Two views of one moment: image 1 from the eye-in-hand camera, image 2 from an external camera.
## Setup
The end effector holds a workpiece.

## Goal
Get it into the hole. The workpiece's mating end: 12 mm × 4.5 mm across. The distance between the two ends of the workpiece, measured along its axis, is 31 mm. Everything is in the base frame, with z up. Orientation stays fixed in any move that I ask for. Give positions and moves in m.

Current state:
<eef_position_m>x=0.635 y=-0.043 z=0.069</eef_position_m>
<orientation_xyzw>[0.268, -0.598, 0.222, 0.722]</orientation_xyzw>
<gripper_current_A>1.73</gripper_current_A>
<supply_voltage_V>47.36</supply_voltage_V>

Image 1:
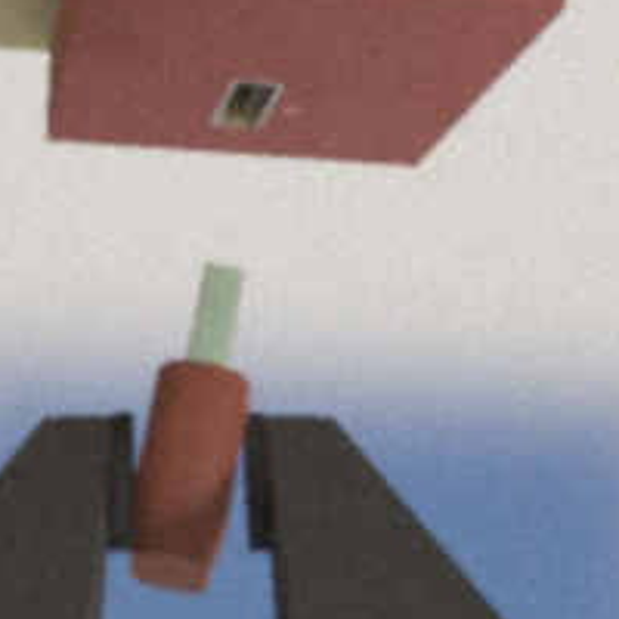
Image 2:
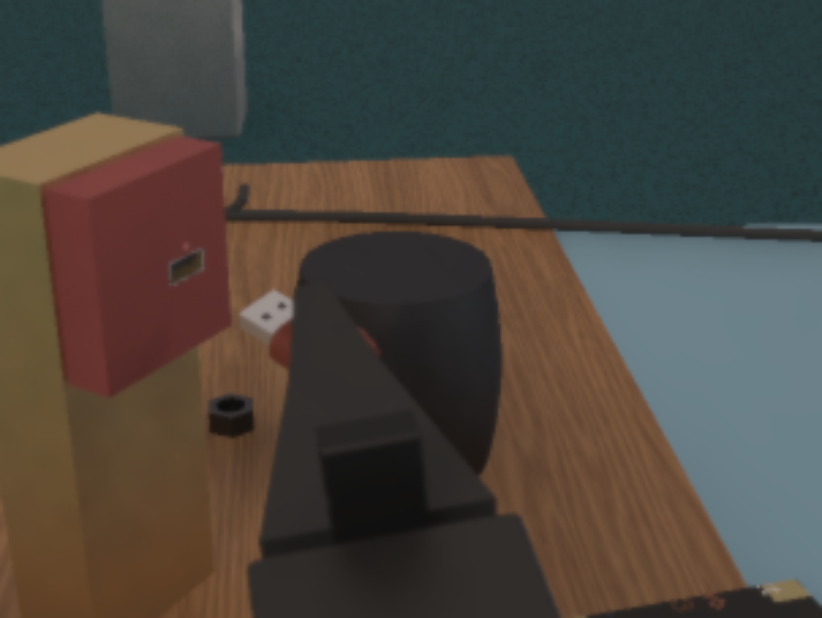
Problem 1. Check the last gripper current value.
1.73 A
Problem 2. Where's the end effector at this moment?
x=0.635 y=-0.043 z=0.069
